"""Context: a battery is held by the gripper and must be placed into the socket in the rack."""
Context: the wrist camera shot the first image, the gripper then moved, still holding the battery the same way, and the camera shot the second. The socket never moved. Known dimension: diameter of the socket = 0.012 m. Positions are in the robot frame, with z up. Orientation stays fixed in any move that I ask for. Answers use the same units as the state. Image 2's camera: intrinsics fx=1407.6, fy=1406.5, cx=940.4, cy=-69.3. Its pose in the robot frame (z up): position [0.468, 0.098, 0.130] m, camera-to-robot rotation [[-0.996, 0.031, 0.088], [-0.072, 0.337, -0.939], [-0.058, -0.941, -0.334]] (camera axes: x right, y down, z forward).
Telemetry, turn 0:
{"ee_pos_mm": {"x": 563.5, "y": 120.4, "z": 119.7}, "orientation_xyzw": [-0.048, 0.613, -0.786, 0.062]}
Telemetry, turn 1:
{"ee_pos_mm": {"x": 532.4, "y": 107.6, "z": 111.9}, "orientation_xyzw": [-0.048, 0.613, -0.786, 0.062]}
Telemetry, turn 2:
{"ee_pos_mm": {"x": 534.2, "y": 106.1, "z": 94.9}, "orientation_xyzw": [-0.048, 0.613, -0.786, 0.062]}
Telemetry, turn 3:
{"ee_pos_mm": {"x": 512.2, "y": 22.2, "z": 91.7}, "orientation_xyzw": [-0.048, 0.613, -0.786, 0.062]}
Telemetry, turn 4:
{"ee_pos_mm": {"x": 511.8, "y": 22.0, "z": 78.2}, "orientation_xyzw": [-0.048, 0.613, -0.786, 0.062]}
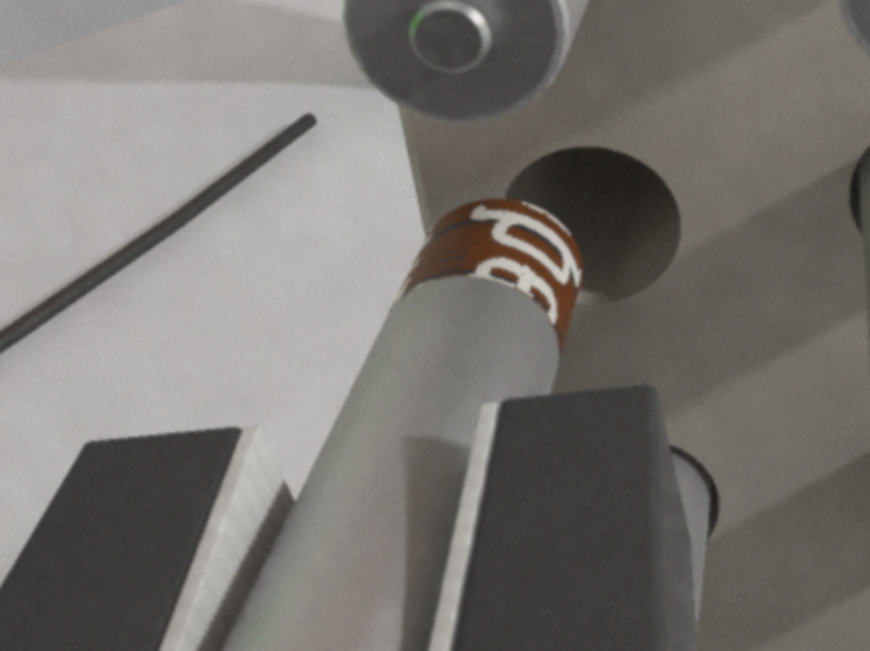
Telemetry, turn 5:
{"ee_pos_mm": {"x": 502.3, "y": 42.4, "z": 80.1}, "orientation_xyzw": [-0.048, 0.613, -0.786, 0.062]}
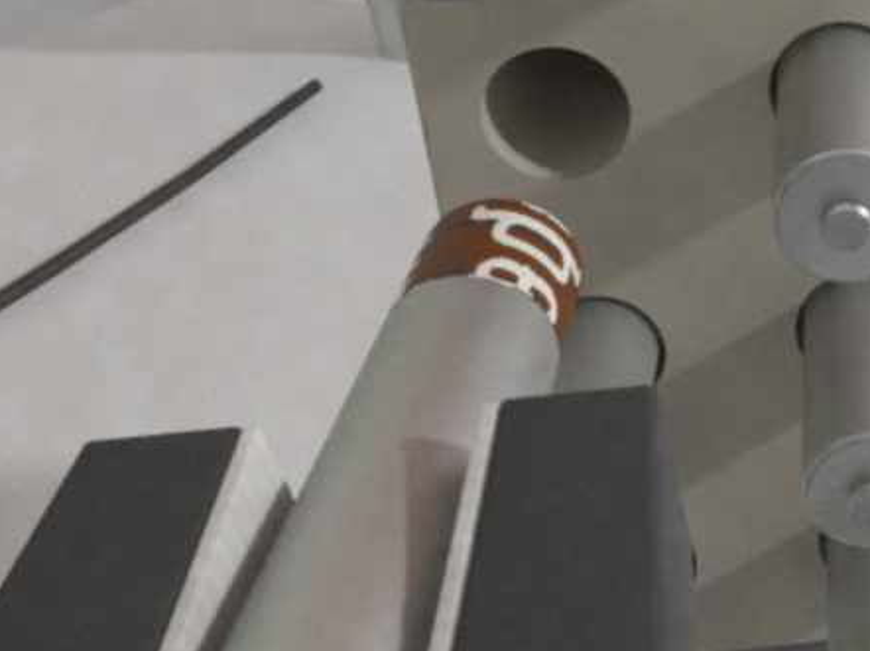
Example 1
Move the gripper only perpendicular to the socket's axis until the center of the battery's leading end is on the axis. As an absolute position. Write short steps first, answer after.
Now at {"x": 502.3, "y": 42.4, "z": 80.1}
Move by {"x": 0.4, "y": 0.1, "z": -0.3}
x: 502.3 + 0.4 = 502.7
y: 42.4 + 0.1 = 42.5
z: 80.1 - 0.3 = 79.8
=> {"x": 502.7, "y": 42.5, "z": 79.8}
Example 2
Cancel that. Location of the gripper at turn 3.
{"x": 512.2, "y": 22.2, "z": 91.7}
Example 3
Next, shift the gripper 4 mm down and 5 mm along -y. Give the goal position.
{"x": 502.3, "y": 37.4, "z": 76.1}
